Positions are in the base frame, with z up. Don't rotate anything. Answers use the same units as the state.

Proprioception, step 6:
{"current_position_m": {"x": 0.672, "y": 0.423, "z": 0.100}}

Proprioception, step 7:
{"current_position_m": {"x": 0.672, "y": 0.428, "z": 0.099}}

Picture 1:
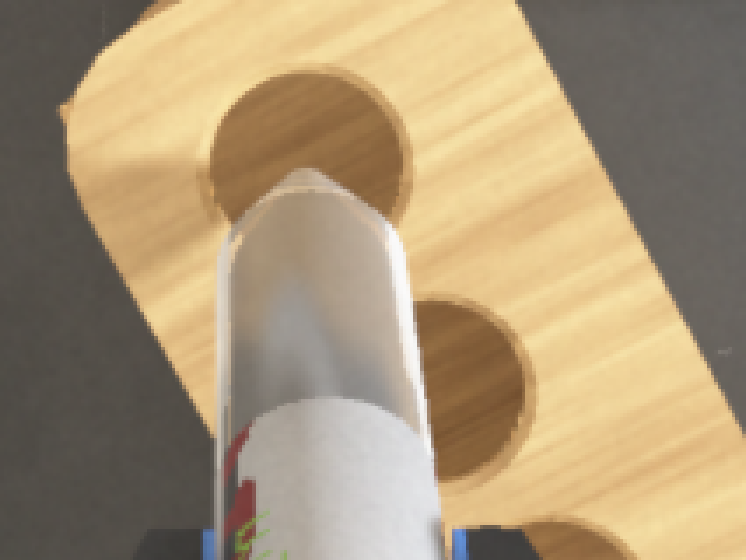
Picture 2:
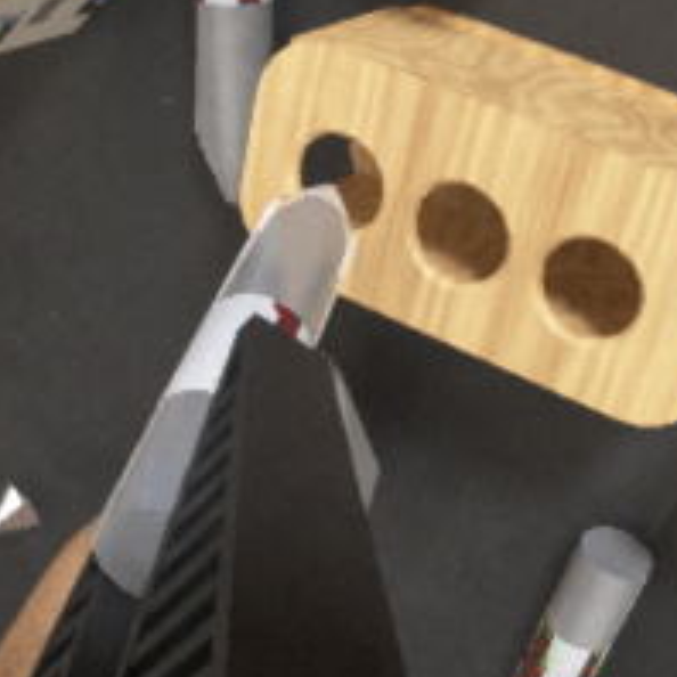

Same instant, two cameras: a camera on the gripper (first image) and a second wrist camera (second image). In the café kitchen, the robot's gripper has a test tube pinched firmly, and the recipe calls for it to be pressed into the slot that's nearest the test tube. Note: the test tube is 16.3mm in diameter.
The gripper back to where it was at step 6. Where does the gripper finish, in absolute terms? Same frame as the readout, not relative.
{"x": 0.672, "y": 0.423, "z": 0.100}
